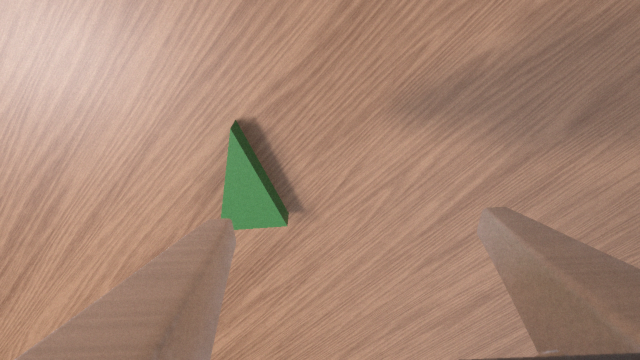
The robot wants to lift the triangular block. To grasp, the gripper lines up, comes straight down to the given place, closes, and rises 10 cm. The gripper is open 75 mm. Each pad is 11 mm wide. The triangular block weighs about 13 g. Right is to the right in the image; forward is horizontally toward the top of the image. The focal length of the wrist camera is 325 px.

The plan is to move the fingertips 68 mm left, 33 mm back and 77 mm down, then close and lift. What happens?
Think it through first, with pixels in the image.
Open fingertips: (148, 188) and (282, 183)
Their height above the table: 4 mm
Way in: clear.
The fingers overlap it by 9 mm from their tips.
Width at the pads: 26 mm
Once gripped, the pads press on it about 20° from head-on.
Weight: about 13 g
Center of mass: (248, 193), 4 mm horizontally from the middle of where it's gripped
The pads can hold that.
Answer: It's held firmly, and lifts cleanly.

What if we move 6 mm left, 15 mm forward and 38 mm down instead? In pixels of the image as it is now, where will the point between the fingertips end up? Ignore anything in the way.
(331, 131)

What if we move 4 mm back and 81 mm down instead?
(338, 133)

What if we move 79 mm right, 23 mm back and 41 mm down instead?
(516, 207)

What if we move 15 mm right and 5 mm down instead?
(401, 216)

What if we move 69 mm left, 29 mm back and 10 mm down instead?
(164, 270)

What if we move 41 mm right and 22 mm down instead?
(460, 186)

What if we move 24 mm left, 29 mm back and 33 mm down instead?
(289, 231)
